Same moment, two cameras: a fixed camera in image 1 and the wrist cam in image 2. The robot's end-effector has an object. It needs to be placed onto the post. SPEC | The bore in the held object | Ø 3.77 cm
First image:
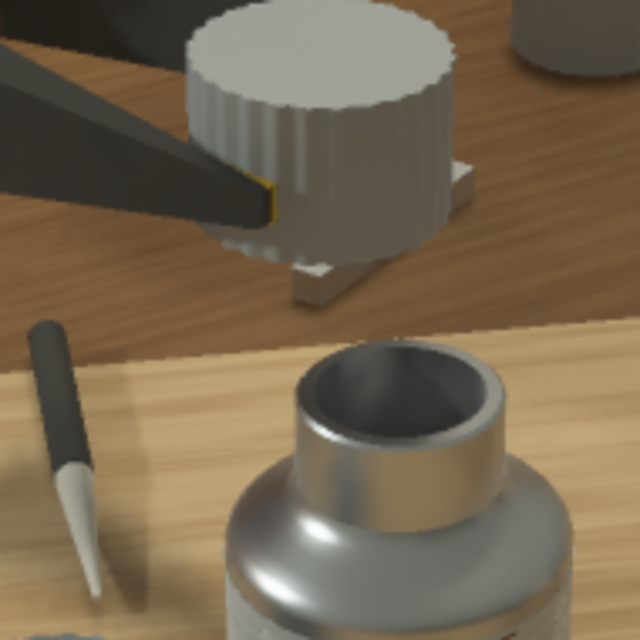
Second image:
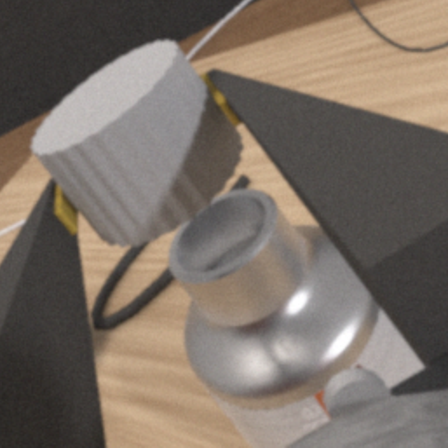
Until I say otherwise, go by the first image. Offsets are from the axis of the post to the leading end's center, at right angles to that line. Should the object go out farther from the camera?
No

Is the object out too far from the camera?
Yes

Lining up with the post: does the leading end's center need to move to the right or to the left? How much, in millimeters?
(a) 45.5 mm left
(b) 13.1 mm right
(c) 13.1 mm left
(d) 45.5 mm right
b

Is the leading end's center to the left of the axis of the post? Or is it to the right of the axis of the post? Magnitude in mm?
left, 13.1 mm

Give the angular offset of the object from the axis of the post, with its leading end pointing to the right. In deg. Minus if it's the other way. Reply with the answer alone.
-1
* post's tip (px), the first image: [400, 391]
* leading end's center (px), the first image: [321, 203]
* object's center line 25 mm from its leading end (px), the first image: [321, 68]
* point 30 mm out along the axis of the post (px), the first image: [401, 236]
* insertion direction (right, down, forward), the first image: [-0.05, 0.87, 0.48]
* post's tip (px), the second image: [219, 231]
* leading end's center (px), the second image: [167, 181]
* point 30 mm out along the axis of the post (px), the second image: [161, 152]
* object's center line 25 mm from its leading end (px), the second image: [110, 104]
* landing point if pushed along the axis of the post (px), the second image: [232, 268]
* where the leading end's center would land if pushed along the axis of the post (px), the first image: [323, 357]
